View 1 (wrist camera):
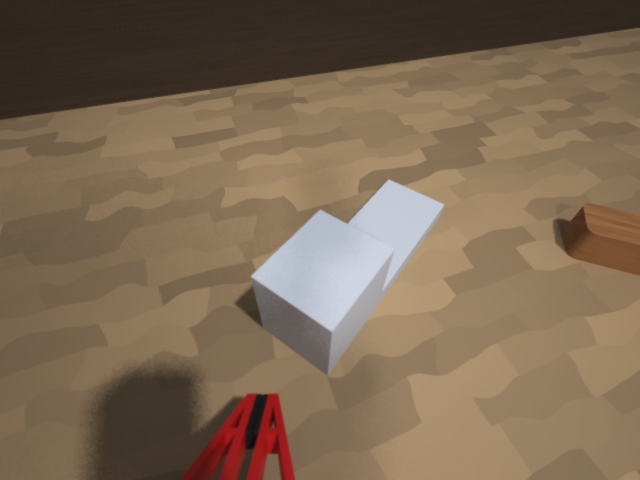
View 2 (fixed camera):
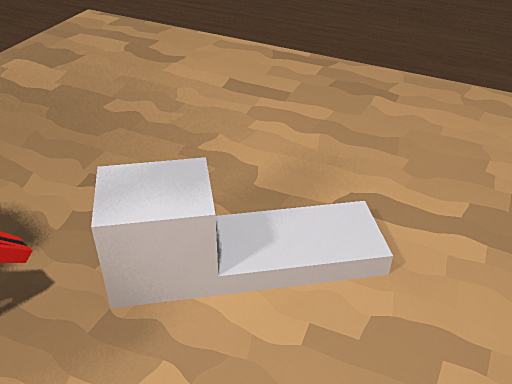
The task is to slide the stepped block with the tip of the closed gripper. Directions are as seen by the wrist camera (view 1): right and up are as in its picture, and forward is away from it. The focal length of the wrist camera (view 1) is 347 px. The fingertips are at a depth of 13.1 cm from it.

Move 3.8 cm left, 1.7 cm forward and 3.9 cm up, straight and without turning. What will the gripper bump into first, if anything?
Nothing

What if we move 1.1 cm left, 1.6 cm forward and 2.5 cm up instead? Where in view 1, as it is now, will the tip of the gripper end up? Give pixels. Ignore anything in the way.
(243, 324)
